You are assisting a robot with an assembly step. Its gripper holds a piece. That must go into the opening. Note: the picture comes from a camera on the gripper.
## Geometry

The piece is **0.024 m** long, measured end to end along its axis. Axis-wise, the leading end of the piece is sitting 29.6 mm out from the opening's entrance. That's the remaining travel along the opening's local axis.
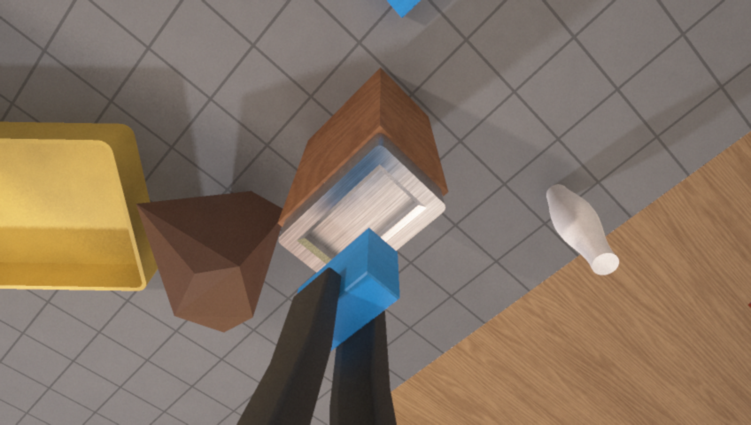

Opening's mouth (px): (360, 224)
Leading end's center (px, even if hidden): (347, 269)
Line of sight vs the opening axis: 30 degrees
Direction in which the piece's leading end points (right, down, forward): [0.01, -0.48, 0.88]
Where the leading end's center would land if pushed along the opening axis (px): (351, 224)
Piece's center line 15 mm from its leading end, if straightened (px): (344, 298)
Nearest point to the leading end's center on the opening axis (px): (356, 269)
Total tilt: 0 degrees
